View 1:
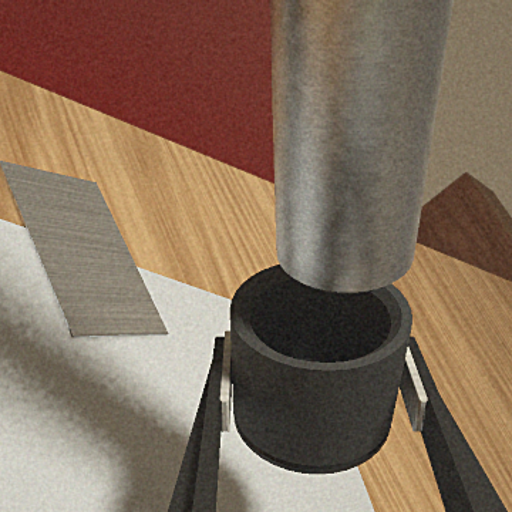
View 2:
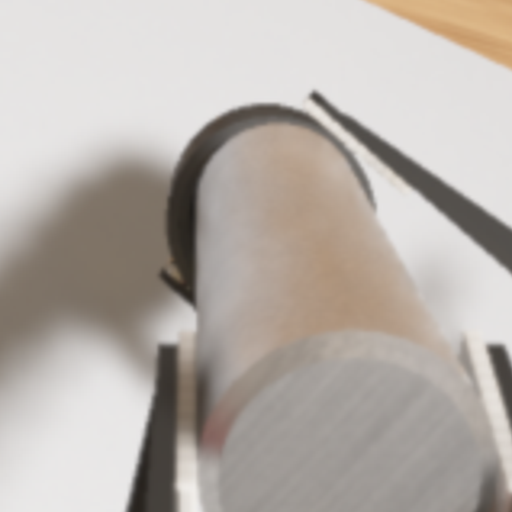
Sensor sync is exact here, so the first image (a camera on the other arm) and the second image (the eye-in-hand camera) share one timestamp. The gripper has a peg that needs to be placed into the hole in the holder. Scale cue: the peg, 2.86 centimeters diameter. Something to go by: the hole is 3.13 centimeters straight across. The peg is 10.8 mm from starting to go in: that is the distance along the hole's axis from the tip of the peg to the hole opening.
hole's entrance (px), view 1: (320, 308)
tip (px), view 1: (343, 258)
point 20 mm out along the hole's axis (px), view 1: (327, 228)
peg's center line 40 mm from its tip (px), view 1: (356, 61)
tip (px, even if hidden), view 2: (276, 202)
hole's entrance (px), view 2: (271, 223)
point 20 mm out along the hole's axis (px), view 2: (276, 242)
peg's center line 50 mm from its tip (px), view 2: (294, 273)
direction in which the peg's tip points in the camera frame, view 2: [0.02, -0.34, 0.94]
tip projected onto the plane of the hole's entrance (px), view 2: (273, 193)
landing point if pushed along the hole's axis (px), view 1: (339, 299)
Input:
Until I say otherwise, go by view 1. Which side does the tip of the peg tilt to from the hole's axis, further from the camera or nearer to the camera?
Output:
further
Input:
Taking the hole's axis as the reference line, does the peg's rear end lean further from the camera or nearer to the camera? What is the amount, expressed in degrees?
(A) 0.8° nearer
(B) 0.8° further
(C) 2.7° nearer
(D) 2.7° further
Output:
C
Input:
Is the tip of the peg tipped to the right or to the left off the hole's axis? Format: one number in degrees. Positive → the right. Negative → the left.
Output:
2.2
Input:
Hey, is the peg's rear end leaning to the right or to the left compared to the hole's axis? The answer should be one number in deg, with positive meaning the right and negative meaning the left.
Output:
-2.2
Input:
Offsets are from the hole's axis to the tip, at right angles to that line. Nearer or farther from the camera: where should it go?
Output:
nearer
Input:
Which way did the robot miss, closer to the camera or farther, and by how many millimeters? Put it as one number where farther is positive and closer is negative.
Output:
+4.0 mm
